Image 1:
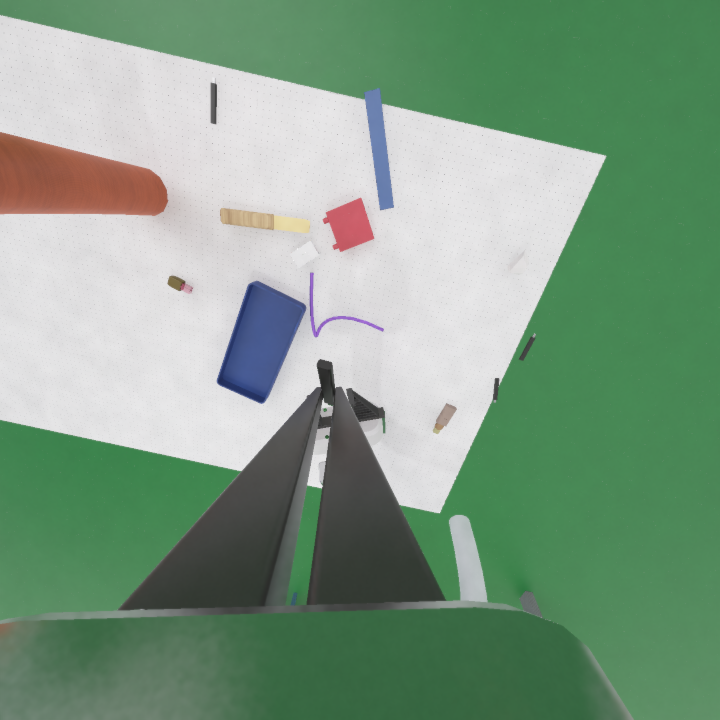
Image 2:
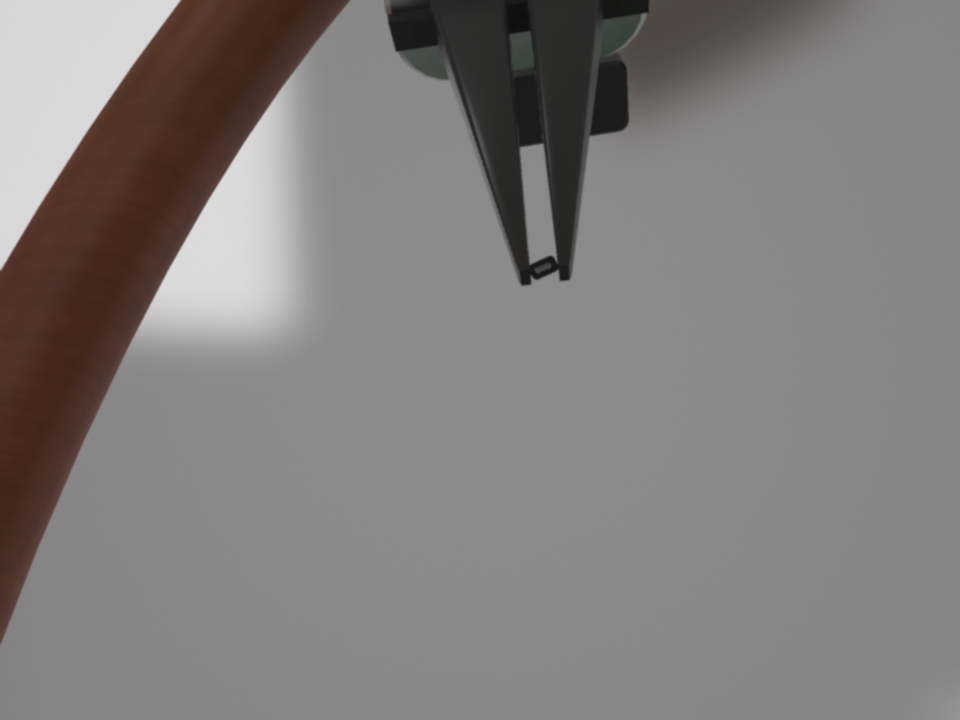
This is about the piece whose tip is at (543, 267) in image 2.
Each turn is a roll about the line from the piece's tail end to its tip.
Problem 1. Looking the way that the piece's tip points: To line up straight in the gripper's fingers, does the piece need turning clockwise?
no
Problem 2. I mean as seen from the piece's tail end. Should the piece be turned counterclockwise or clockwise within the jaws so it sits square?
counterclockwise
